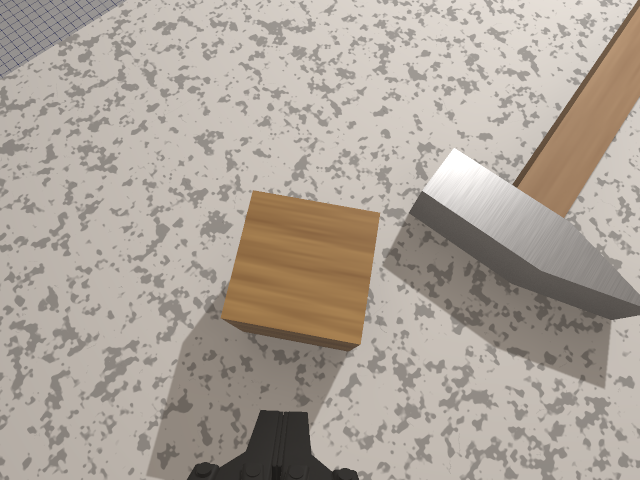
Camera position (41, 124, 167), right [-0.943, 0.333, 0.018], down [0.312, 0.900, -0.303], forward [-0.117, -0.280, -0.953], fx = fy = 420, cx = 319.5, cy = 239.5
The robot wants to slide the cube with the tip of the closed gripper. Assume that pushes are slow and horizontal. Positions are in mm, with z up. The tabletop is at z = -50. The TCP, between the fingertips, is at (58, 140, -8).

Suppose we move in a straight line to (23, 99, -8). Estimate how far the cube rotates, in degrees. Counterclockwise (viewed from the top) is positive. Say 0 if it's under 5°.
19
